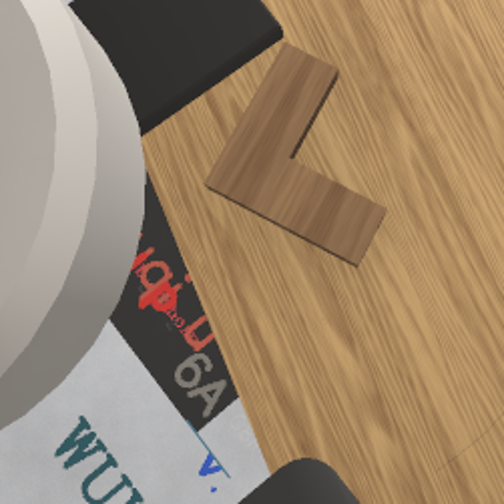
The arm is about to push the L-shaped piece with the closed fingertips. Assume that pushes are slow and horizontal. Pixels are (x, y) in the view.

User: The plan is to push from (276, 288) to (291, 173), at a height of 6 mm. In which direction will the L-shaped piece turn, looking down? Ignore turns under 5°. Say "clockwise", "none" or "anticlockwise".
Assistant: none
